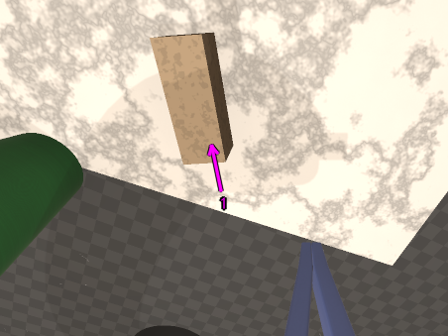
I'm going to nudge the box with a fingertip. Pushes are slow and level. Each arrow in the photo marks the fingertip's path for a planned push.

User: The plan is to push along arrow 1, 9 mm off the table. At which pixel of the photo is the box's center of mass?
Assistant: [198, 100]

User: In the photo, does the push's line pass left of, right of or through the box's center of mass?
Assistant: Through it

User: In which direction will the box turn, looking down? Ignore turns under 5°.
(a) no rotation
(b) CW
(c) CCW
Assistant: a
